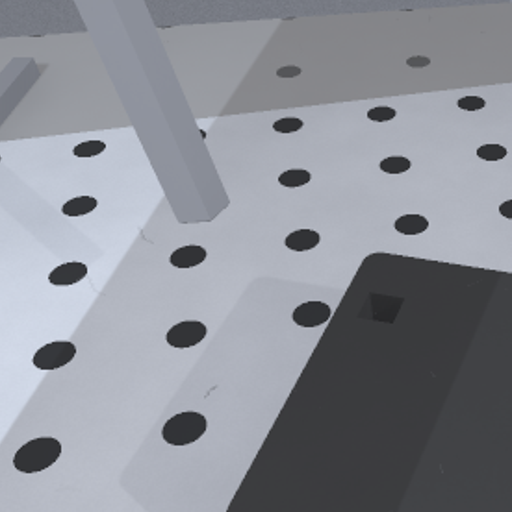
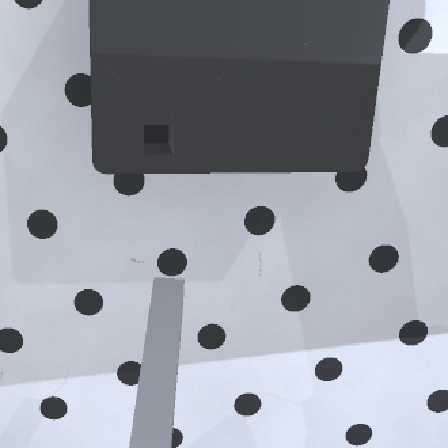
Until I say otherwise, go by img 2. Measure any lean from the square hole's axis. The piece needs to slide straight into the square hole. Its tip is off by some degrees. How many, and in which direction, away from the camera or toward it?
12 degrees, toward the camera.
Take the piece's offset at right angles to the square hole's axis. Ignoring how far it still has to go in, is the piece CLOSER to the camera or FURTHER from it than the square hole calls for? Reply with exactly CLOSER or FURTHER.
FURTHER
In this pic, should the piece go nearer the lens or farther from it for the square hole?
Nearer
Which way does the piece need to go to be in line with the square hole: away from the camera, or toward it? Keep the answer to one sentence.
It needs to go toward the camera.
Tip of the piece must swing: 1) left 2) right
1
